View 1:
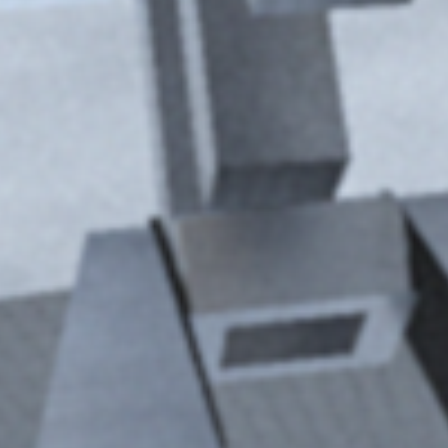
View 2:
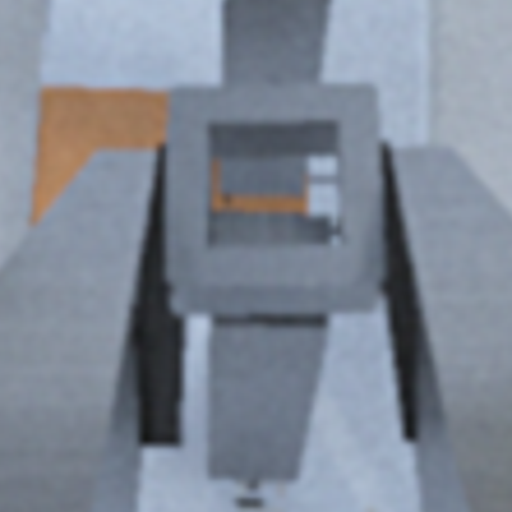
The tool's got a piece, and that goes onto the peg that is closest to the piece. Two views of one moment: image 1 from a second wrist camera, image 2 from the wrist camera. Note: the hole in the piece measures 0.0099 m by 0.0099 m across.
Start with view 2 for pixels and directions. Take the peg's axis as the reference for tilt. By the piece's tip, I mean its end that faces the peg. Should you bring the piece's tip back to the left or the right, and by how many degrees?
The left, 2°

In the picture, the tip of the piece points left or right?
right

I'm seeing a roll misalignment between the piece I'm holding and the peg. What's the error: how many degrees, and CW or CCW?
2° CCW

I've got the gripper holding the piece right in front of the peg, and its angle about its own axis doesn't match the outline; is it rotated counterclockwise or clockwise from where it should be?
It's rotated 2° counterclockwise from where it should be.

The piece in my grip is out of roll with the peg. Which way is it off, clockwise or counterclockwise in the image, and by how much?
Counterclockwise, by 2°.

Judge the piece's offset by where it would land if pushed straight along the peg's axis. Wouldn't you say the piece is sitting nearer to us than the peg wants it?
No

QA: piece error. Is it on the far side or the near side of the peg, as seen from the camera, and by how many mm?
Far side, 3.2 mm

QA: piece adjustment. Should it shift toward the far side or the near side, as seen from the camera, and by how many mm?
Near side, 3.2 mm
